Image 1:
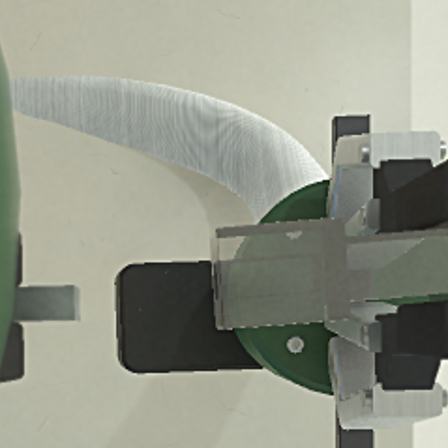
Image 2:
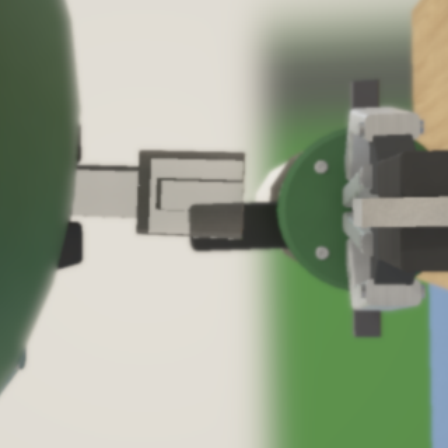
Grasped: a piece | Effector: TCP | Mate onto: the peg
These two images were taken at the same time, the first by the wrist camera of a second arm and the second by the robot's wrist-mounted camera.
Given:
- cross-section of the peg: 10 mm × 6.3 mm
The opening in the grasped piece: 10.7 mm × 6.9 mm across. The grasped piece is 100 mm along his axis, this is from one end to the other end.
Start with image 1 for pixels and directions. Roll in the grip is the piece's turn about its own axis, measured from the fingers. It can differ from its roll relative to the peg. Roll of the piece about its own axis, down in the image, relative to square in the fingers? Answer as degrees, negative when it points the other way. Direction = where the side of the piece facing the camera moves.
0

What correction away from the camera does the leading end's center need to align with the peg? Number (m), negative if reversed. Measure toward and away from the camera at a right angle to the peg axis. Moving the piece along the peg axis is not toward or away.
-0.007

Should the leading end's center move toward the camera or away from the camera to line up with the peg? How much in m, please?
Toward, 0.007 m

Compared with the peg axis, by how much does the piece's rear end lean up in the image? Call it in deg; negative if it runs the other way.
3

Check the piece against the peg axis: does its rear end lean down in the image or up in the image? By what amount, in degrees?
Up, 3°
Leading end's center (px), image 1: x=215, y=281
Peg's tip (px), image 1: x=77, y=303
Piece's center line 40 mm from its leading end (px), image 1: x=435, y=263
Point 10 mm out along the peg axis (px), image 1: x=131, y=302
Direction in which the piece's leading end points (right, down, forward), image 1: [-0.99, 0.07, 0.10]
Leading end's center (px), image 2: x=242, y=197
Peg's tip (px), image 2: x=357, y=212
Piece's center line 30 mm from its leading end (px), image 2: x=109, y=192
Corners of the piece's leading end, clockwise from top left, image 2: x=245, y=151, x=242, y=239, x=240, y=236, x=243, y=160
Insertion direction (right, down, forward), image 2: [0.99, -0.02, -0.13]
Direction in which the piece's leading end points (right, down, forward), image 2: [0.99, 0.04, -0.13]
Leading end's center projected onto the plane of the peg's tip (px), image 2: x=362, y=194
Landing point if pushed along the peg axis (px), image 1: x=80, y=284
